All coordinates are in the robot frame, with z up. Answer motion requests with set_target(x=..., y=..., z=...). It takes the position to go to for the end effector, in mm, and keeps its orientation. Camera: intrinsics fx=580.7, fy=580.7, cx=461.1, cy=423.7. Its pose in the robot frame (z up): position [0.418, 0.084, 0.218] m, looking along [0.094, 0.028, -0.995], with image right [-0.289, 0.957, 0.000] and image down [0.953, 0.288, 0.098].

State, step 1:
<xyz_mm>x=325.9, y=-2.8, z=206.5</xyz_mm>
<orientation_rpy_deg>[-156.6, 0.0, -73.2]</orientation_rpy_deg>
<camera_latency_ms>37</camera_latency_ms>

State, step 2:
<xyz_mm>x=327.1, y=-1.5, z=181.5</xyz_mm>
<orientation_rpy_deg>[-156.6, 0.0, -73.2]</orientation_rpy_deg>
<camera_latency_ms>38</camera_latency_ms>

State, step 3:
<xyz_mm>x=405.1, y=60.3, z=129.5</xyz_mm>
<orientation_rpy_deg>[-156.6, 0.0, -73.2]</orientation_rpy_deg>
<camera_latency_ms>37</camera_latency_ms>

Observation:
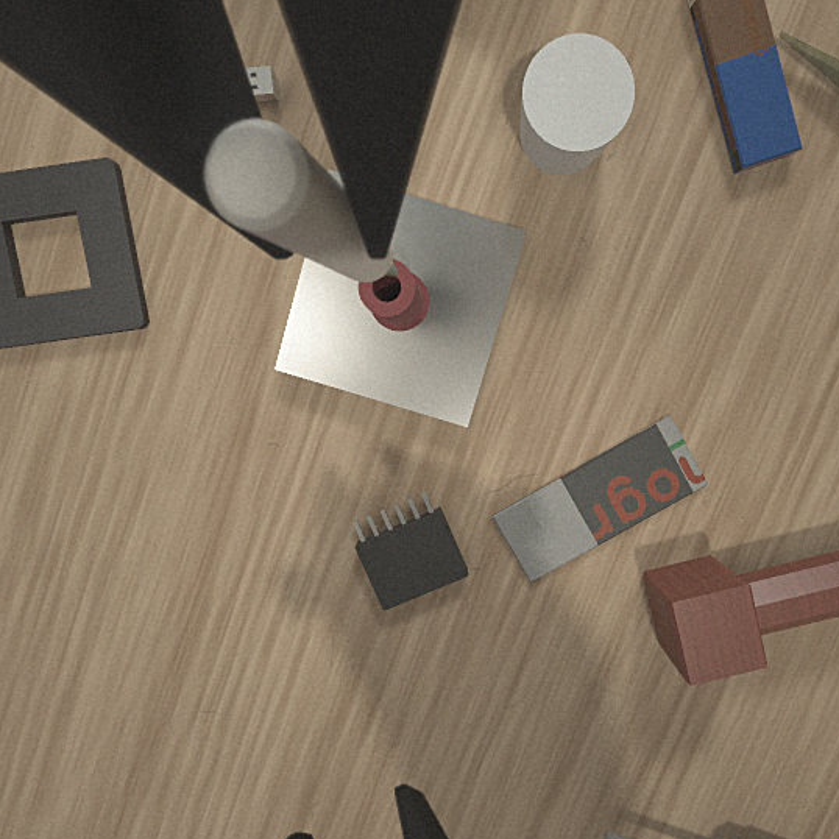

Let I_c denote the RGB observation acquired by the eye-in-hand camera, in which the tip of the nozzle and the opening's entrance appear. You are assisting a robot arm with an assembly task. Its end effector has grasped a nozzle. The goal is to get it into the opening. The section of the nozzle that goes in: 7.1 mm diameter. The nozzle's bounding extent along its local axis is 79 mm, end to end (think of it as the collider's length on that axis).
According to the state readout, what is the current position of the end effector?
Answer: x=405.1, y=60.3, z=129.5
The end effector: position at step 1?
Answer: x=325.9, y=-2.8, z=206.5
